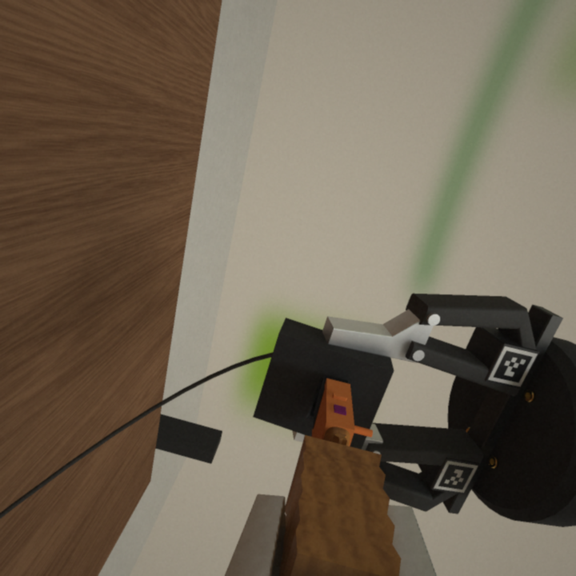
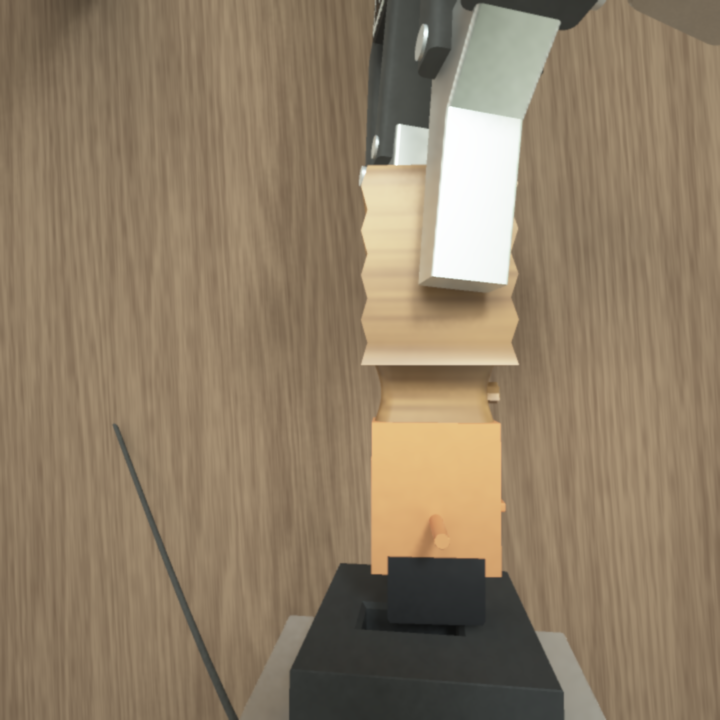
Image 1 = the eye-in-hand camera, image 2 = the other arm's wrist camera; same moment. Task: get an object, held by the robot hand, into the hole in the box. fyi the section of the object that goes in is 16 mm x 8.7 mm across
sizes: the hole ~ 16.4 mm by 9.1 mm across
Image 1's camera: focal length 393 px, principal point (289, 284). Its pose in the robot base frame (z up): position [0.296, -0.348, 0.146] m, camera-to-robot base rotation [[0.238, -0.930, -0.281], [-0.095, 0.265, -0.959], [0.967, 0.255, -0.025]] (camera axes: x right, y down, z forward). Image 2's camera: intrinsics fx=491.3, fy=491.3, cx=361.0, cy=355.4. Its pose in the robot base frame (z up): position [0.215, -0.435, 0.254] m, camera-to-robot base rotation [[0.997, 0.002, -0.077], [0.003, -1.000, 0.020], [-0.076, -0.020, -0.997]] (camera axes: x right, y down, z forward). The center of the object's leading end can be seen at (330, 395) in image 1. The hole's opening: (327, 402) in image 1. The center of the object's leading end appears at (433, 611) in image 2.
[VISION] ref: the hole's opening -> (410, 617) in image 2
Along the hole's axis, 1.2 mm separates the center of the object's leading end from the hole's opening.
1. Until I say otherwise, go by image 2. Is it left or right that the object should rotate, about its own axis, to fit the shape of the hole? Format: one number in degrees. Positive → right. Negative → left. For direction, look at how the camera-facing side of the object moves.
-4
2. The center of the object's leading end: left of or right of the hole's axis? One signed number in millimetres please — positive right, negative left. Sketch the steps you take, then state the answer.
Leading end at (433, 611), hole at (410, 617)
Gap along the axis ≈ 1.2 mm
Pushed straight in, it lands at (433, 619)
Its miss has a component of 23.7 px right
Scale that way ≈ 5.8 px/mm
Offset = 23.7 / 5.8 = 4.1 mm
Final answer: 4.1
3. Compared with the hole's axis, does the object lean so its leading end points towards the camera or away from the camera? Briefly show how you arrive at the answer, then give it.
Leading end at (433, 611)
50 mm back along its center line: (433, 324)
If it were straight, that would be at (433, 325)
The difference has a component of 1.6 px towards the camera
At about 0.74 px/mm, that's 1.6 / 0.74 = 2.2 mm
Its tail end leans asin(2.2 / 50) = 3° that way, so its leading end points away from the camera
Final answer: away
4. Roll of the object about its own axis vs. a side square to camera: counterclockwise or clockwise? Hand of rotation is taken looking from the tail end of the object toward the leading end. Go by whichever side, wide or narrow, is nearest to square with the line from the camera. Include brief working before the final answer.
Across its leading end, its midline runs from (389, 610) to (478, 613)
Square to the camera, that would run from (390, 608) to (478, 615)
So it's rolled about 5° counterclockwise
Final answer: counterclockwise
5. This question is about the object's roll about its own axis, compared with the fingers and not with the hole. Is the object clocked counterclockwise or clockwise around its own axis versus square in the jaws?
clockwise
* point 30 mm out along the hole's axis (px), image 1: (322, 456)
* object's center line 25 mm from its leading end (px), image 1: (330, 439)
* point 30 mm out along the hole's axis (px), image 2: (410, 443)
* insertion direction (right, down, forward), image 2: [-0.01, 1.00, -0.07]
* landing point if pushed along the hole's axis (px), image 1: (330, 393)
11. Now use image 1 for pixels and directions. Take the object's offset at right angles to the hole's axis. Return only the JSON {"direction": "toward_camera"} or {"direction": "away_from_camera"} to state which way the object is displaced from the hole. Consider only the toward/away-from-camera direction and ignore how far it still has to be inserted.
{"direction": "toward_camera"}
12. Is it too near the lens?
Yes
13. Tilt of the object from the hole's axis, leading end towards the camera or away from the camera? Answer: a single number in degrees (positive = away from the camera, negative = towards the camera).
-1
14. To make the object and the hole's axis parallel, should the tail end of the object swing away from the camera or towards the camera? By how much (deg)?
towards, 1°
